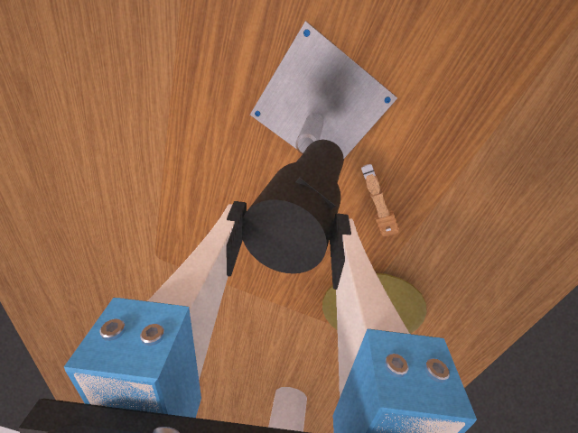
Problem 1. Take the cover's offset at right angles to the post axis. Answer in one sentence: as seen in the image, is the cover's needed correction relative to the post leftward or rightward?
Its needed correction is leftward.

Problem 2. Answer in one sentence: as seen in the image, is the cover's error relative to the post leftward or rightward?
Its error is rightward.

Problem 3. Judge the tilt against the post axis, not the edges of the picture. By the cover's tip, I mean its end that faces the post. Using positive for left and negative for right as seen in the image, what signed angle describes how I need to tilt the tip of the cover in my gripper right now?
6°

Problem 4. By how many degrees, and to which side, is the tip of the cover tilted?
6° to the right

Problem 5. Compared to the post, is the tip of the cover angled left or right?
Right.
